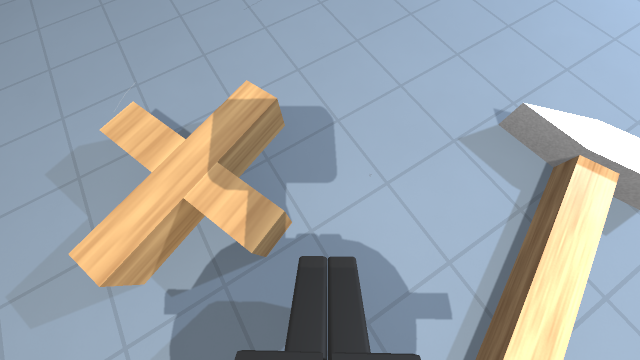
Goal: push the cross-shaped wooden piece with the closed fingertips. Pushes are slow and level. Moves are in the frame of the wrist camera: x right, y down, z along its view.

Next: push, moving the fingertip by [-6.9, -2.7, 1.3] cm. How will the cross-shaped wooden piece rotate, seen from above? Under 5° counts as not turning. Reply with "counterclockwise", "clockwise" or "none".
clockwise
